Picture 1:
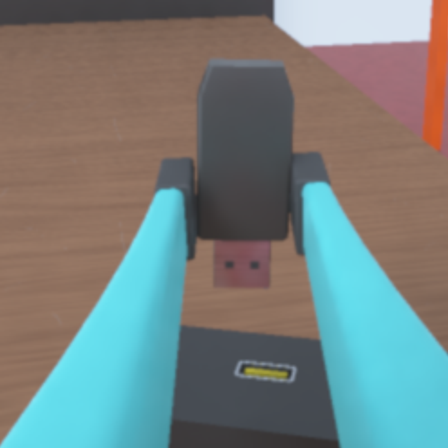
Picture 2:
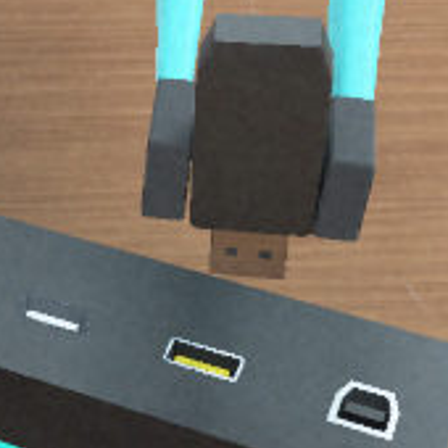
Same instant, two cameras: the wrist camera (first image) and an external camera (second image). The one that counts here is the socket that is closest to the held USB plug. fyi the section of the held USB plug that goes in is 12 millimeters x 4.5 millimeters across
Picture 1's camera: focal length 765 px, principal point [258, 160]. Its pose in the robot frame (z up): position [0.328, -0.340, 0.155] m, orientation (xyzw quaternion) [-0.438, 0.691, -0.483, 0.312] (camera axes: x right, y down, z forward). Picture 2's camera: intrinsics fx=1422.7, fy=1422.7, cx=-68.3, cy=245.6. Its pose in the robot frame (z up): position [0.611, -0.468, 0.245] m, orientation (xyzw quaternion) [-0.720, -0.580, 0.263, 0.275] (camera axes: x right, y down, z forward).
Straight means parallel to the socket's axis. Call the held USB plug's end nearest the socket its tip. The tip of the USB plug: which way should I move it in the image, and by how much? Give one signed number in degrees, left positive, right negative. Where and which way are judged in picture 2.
2.0°

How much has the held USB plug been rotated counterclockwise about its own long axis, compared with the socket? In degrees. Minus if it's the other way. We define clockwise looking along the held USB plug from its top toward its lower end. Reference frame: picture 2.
+13.3

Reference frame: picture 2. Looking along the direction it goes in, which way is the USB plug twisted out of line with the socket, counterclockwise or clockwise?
It's twisted 13.3° counterclockwise out of line.

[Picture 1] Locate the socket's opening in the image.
[265, 371]

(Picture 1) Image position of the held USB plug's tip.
[241, 283]

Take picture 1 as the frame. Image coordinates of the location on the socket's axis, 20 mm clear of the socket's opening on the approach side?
[265, 293]

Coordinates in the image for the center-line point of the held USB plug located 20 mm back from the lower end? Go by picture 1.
[243, 197]

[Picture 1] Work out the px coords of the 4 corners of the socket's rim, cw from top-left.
[241, 362], [294, 368], [290, 380], [236, 374]

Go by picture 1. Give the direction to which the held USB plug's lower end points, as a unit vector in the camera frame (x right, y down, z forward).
[-0.03, 0.94, 0.33]

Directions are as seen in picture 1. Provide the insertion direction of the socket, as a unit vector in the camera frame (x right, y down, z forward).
[0.01, 0.94, 0.34]

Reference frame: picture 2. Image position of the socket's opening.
[203, 359]

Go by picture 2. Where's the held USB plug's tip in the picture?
[246, 267]

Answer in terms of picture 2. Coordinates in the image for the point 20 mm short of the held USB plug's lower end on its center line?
[255, 177]

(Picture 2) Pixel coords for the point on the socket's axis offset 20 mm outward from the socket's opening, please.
[212, 280]

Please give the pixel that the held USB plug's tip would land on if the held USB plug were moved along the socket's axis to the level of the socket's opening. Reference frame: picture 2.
[234, 358]

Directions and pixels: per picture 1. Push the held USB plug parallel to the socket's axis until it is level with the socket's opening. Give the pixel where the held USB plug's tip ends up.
[242, 374]
